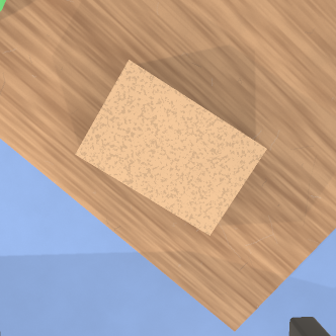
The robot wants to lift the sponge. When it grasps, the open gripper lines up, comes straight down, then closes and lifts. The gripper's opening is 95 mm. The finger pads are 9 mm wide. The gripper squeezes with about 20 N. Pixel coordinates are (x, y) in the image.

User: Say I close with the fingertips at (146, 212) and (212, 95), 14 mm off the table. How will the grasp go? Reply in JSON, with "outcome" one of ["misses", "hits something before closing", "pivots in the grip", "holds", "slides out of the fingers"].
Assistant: {"outcome": "holds"}
